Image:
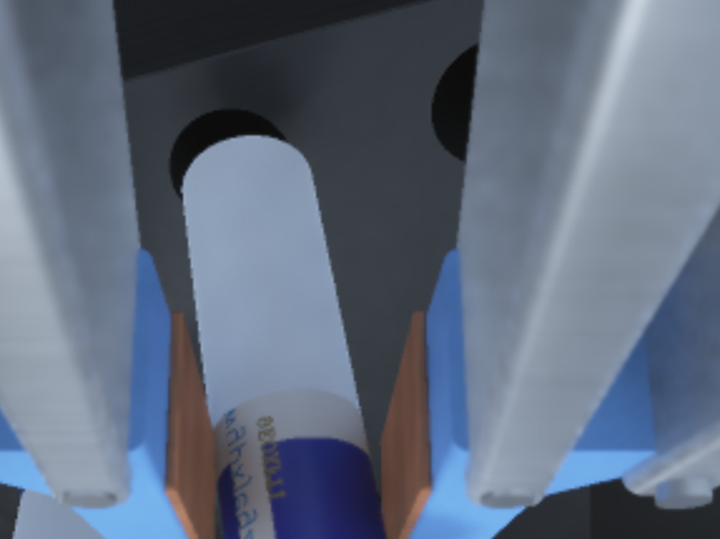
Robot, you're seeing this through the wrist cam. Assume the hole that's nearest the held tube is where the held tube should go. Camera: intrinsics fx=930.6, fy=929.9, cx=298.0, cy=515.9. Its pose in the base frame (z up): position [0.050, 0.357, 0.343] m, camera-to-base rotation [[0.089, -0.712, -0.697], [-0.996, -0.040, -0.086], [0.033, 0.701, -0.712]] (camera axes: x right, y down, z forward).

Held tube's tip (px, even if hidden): (247, 184)
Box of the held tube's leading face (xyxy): [188, 136, 304, 227]
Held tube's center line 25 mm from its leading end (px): (266, 304)
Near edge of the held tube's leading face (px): (248, 136)
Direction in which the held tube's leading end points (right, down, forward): [-0.14, -0.89, 0.44]
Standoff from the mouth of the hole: 14 mm
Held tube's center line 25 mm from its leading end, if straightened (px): (249, 272)
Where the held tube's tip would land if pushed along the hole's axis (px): (245, 143)
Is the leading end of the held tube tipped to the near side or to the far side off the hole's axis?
Near side
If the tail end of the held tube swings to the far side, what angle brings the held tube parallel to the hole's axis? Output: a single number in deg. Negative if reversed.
-15
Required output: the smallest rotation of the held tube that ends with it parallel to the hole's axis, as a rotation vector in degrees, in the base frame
[-7, 14, 0]
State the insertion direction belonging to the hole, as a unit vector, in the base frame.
[0.07, 0.02, -1.00]
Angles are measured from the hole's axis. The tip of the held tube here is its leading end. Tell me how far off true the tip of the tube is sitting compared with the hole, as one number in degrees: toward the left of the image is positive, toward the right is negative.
6°
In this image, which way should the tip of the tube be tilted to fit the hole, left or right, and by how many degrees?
Right, 6 degrees
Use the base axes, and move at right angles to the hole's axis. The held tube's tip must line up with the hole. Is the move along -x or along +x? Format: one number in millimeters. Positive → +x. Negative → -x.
-5
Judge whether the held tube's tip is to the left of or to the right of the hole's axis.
Right
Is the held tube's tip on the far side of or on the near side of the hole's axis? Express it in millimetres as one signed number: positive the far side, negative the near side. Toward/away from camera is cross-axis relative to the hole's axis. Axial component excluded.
-5
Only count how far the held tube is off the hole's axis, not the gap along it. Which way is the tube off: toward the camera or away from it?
Toward the camera, 5 mm.
